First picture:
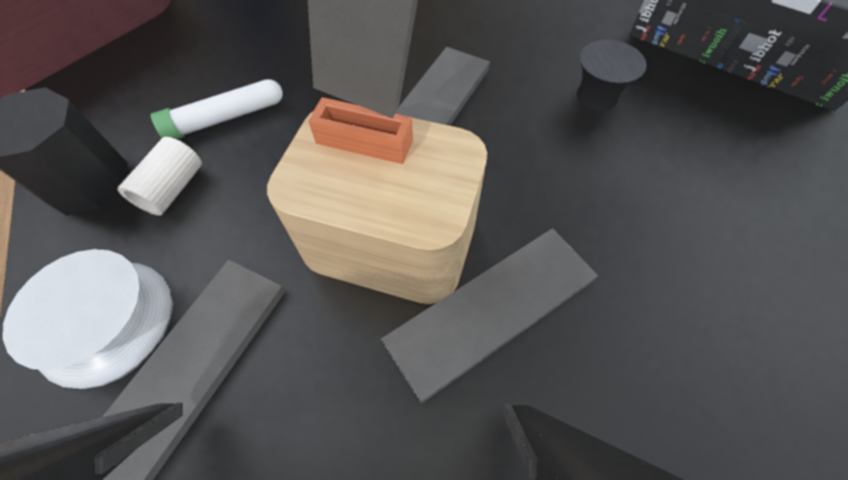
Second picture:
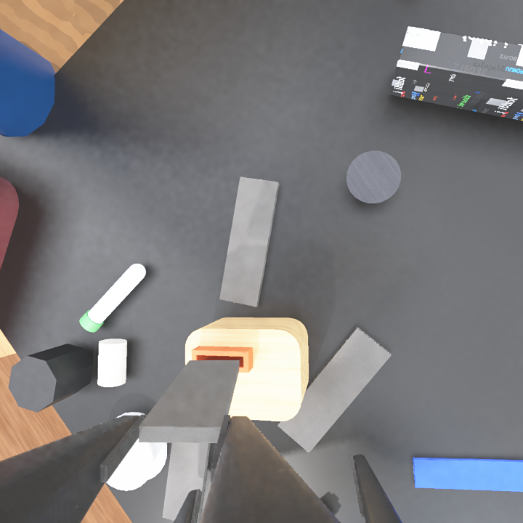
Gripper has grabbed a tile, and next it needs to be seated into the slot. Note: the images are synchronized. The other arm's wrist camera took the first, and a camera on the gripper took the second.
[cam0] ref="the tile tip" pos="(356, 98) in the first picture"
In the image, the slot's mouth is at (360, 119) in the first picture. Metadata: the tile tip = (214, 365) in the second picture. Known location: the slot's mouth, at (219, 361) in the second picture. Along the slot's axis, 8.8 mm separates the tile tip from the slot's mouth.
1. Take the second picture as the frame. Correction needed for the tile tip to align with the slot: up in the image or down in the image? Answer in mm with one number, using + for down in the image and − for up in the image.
0.2
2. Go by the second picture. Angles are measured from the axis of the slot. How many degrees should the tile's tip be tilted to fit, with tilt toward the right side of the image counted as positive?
11°
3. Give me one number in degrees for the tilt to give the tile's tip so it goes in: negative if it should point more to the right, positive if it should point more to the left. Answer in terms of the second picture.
-11°
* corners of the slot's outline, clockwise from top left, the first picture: (326, 104), (401, 121), (395, 134), (319, 116)
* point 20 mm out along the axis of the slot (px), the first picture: (350, 68)
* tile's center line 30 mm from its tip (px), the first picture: (361, 12)
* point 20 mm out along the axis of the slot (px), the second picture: (207, 371)
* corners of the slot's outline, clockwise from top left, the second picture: (196, 355), (243, 356), (243, 367), (196, 365)
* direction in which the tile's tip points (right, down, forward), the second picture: [0.01, 0.00, 1.00]
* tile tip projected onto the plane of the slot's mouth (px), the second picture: (219, 360)
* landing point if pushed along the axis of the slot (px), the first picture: (360, 118)
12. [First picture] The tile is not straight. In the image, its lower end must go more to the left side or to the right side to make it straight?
right
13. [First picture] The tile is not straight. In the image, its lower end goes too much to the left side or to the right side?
left
